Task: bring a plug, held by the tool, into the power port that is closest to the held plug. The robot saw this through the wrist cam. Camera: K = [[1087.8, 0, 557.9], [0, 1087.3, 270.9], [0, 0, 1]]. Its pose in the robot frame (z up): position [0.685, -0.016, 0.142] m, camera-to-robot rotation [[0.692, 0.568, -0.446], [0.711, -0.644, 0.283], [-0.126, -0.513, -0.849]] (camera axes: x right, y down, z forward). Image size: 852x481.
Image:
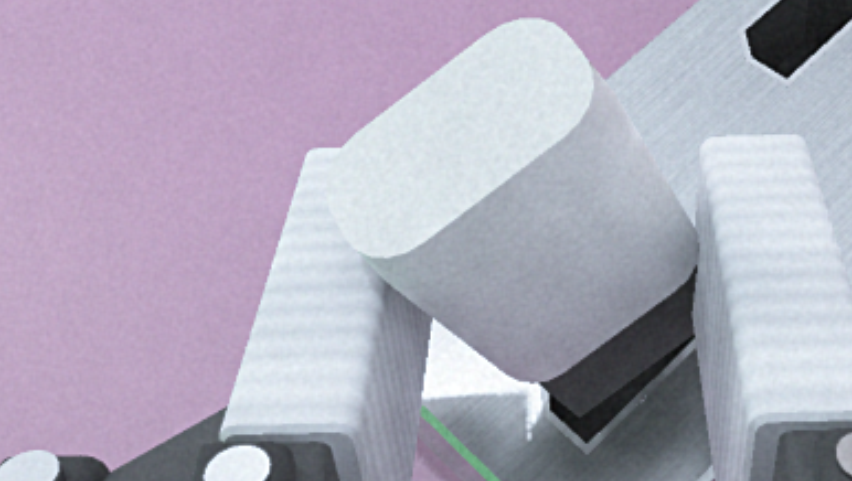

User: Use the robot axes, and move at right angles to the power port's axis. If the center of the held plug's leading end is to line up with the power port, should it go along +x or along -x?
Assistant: -x

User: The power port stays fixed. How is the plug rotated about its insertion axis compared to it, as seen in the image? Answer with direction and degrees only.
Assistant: clockwise 15.1 degrees

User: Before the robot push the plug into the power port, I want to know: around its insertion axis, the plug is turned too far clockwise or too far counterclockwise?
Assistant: Too far clockwise

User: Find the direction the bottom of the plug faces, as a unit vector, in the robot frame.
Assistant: [0.10, 0.24, -0.96]

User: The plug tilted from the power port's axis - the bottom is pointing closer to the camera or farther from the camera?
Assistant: farther

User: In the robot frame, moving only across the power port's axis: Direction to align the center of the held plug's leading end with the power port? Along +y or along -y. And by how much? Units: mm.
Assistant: -y, 2 mm

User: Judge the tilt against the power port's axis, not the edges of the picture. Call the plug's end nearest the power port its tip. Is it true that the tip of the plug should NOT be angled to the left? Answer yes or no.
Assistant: no

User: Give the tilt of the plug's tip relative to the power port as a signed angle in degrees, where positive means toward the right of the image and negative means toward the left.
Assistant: +14.7°

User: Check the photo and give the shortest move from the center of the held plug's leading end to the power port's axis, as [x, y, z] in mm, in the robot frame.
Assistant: [-1.2, -1.6, 0.0]
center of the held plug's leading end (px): (630, 333)
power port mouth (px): (618, 357)
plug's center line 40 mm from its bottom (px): (491, 175)
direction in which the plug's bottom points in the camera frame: [0.36, 0.40, 0.84]
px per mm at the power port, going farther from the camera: 7.3
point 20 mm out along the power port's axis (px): (603, 274)
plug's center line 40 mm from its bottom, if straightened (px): (599, 122)
